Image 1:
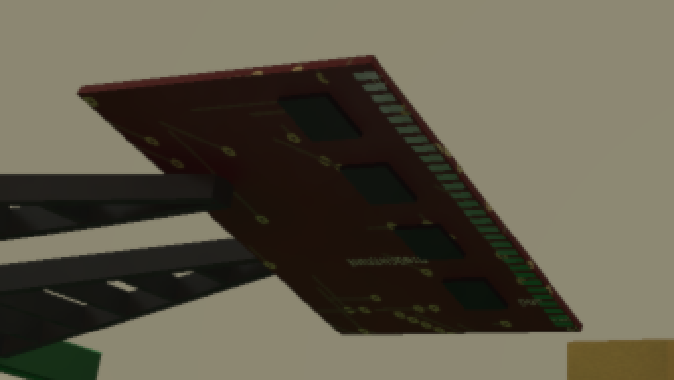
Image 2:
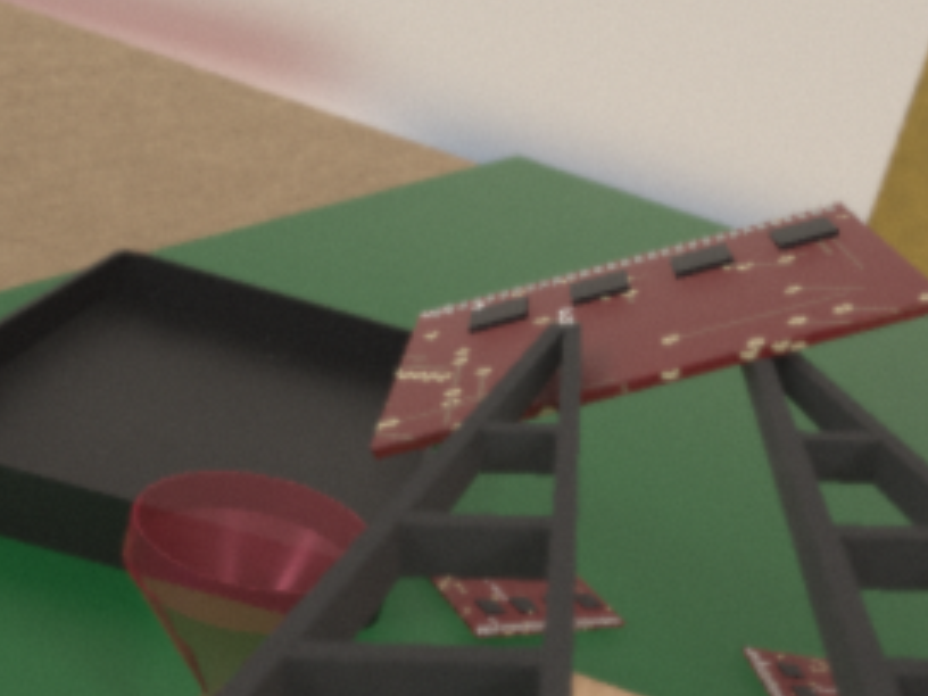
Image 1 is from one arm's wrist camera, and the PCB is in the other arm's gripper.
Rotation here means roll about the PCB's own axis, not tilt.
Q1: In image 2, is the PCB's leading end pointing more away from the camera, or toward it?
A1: away

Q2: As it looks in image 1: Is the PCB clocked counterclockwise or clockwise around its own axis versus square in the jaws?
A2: clockwise

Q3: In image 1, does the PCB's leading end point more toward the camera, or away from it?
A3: toward
